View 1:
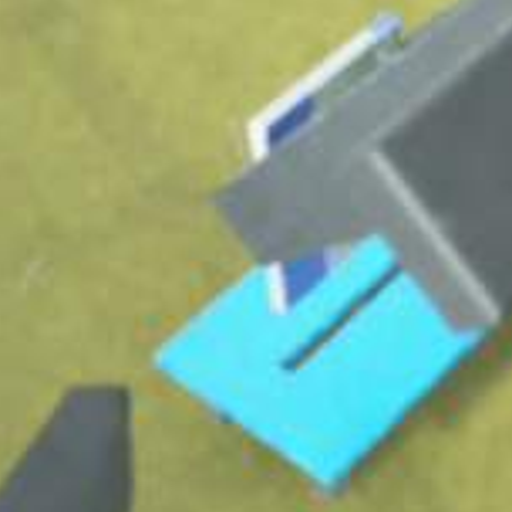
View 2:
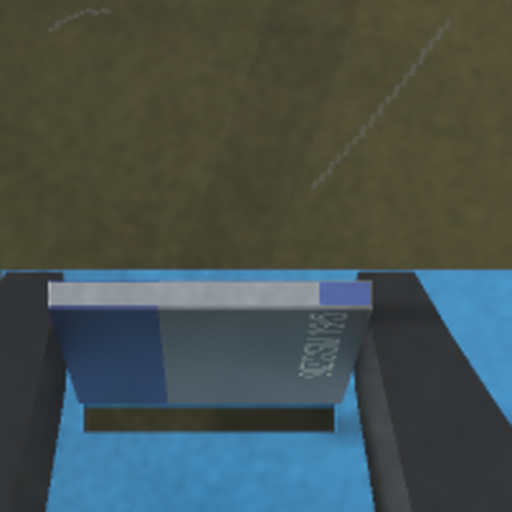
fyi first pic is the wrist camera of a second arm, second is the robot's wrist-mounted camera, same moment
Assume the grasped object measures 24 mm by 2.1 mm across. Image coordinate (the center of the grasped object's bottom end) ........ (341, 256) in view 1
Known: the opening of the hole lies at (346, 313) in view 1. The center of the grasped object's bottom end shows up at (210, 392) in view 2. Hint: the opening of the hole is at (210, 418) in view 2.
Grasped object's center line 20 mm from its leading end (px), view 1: (332, 144)
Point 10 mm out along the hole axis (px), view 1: (342, 262)
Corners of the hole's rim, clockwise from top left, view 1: (276, 365), (397, 254), (412, 264), (292, 376)
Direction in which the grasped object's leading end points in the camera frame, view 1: [0.05, 0.70, 0.72]
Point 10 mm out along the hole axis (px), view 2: (210, 395)
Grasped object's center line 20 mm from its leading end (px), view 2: (210, 335)
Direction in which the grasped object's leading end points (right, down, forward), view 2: [0.00, 0.39, 0.92]
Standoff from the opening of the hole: 11.1 mm
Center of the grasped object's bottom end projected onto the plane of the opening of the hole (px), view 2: (210, 417)
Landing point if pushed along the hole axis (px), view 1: (346, 313)

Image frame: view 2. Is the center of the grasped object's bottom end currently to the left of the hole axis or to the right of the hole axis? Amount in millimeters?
0.0 mm

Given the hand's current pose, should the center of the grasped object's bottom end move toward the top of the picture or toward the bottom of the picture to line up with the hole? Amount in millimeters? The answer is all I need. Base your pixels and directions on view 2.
0.0 mm
